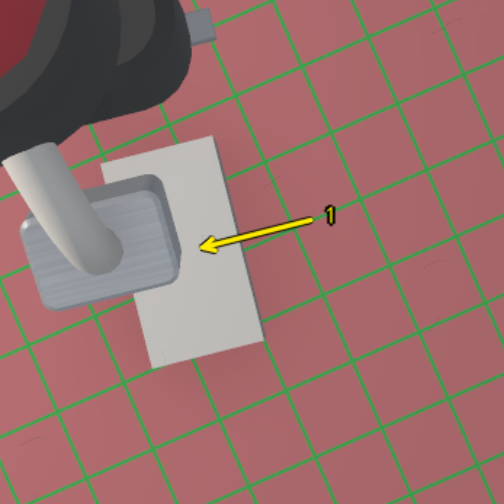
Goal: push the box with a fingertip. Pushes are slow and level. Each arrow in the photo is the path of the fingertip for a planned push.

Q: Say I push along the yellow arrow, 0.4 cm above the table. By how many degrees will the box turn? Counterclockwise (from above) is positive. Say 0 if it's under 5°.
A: 0
